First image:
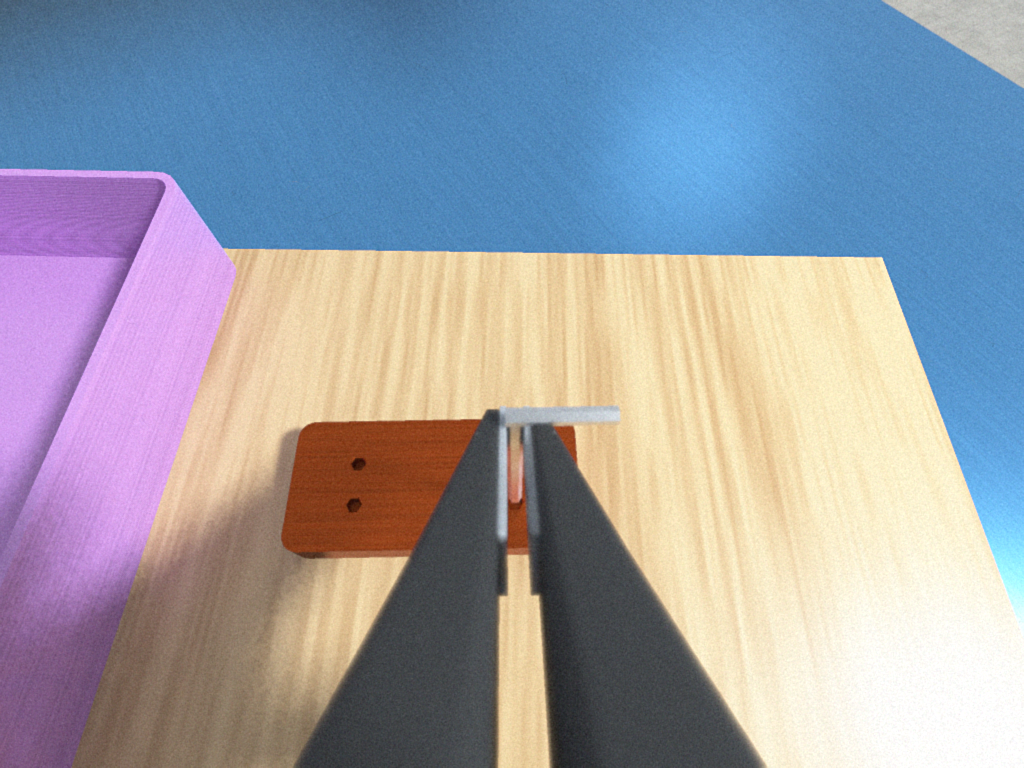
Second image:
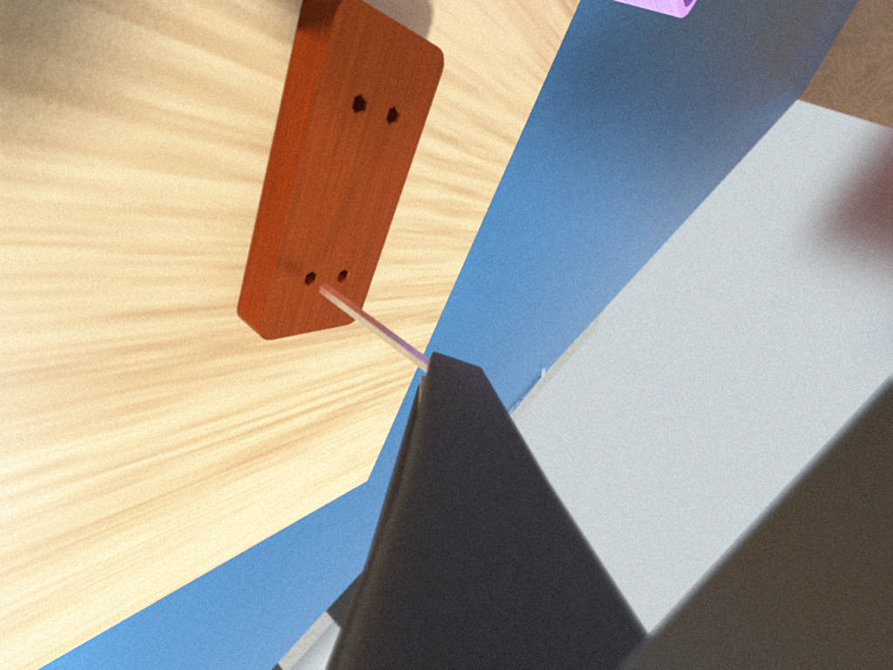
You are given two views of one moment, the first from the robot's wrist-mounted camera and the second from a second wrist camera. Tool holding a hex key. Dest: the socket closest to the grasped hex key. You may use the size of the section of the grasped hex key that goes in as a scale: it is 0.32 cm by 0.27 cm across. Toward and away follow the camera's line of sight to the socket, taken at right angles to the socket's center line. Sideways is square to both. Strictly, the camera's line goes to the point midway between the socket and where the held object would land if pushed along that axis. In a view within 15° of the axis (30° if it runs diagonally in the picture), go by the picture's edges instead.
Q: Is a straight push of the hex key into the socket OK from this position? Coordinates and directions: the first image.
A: Yes. It's lined up and straight, so push it straight in.
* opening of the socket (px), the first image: [515, 501]
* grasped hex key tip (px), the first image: [515, 497]
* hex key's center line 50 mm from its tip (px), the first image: [514, 413]
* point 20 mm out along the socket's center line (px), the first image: [515, 477]
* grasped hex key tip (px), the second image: [323, 288]
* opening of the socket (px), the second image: [311, 278]
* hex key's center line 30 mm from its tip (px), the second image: [415, 356]
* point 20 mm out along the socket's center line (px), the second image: [367, 320]
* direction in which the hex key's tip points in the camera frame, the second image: [-0.75, -0.52, 0.40]
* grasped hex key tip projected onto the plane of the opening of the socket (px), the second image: [310, 278]
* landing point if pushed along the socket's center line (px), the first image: [515, 502]
